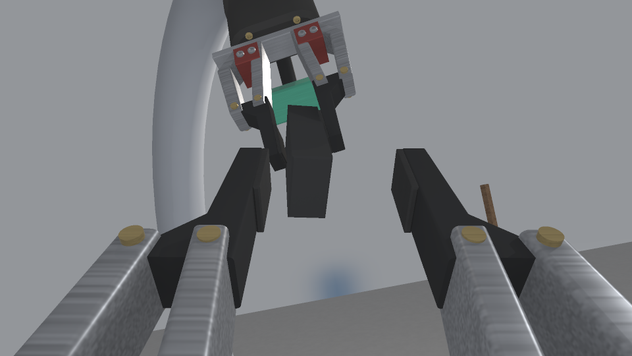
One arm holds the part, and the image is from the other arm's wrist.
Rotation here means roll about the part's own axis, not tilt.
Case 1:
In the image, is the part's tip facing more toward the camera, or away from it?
toward
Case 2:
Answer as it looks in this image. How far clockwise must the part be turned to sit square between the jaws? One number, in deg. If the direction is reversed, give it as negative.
-22
